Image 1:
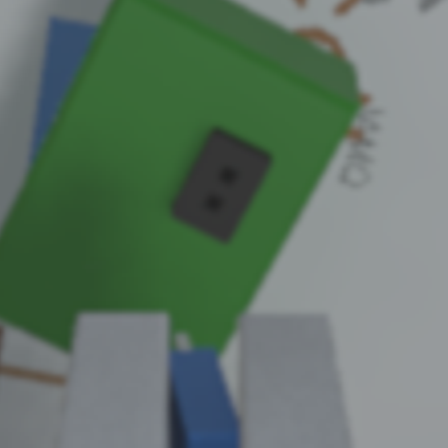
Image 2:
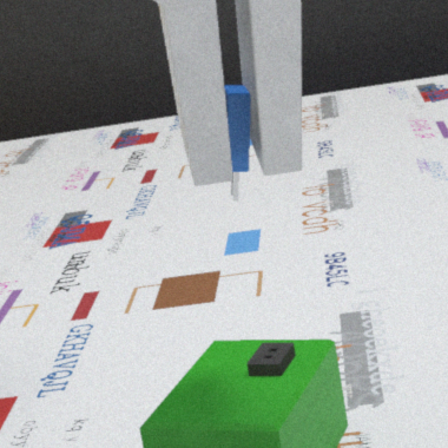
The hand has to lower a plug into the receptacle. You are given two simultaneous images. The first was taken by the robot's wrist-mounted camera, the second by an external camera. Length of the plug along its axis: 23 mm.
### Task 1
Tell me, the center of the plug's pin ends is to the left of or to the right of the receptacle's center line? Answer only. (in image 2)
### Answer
left

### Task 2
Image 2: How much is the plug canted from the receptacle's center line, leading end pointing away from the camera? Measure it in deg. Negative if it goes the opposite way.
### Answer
+3

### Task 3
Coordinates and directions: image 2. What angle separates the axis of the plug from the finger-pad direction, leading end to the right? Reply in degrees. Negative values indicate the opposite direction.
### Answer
-8

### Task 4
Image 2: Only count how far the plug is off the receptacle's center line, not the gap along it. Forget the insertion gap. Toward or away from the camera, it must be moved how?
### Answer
Away from the camera

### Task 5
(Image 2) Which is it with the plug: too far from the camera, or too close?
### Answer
Too close to the camera, 5.1 mm.

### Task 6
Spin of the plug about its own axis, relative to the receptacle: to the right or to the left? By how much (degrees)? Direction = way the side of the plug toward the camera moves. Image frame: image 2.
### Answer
right, 27 deg
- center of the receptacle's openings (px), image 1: [220, 189]
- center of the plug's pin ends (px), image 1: [180, 356]
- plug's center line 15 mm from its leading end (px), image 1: [202, 433]
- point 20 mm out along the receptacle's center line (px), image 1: [213, 249]
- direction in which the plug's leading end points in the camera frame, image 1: [-0.13, -0.48, 0.87]
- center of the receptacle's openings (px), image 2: [270, 353]
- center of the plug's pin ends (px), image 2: [234, 197]
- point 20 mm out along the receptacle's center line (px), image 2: [255, 264]
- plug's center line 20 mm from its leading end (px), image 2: [236, 102]
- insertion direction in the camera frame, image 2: [0.17, 0.97, 0.17]
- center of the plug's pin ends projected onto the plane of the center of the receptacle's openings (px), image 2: [262, 364]
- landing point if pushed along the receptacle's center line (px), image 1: [198, 232]

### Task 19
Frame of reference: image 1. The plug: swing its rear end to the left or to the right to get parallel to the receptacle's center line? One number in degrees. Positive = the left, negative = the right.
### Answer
+11

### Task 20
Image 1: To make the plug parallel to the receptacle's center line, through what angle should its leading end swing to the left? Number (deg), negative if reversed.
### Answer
-11
